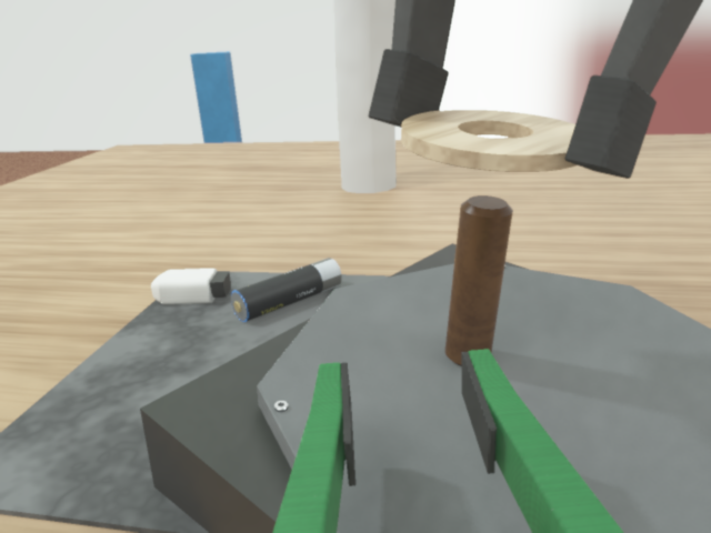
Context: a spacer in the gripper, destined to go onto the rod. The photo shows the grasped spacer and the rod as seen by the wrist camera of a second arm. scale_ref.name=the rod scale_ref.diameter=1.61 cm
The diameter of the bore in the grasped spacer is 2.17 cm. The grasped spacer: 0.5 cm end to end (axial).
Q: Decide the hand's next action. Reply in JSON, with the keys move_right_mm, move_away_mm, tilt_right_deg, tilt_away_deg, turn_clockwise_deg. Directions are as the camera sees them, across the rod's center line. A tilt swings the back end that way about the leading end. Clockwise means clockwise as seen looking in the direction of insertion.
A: {"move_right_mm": 0.4, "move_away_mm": 0.8, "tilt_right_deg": 0, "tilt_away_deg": 0, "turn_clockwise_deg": 0}
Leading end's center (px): [493, 144]
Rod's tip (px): [487, 202]
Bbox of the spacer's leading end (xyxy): [400, 123, 590, 172]
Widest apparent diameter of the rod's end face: 40 px
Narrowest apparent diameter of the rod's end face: 13 px
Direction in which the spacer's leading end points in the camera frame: [-0.02, 0.89, 0.46]
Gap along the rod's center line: 18.2 mm
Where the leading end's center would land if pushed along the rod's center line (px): [485, 202]
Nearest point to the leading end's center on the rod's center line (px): [494, 143]
